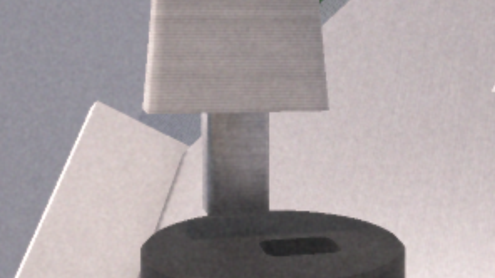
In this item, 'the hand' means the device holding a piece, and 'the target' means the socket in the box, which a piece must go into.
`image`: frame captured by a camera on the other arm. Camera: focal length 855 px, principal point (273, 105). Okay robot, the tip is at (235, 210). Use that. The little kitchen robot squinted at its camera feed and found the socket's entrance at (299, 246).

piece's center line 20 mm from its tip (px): (235, 52)
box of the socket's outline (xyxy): [256, 236, 345, 257]
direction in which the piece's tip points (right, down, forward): [0.00, 1.00, 0.08]
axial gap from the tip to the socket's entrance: 2 mm
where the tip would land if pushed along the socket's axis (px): (235, 229)
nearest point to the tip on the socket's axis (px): (299, 226)
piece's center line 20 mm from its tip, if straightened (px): (234, 52)
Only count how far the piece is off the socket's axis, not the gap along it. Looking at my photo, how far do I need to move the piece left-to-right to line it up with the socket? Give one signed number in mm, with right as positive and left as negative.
+8 mm
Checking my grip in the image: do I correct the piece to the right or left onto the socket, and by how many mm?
Right, 8 mm
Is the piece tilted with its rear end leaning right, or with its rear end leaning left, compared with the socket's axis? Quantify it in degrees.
right, 0.2 degrees
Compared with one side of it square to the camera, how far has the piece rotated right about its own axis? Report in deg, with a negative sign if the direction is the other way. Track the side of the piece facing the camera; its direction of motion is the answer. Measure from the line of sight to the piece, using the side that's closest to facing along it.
10.1
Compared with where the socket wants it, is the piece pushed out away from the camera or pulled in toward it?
Pushed out
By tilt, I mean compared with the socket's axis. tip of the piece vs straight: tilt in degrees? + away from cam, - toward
-2.6°
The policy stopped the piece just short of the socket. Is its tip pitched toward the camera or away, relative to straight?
Its tip is pitched toward the camera.
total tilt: 2.6 degrees
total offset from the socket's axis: 11 mm
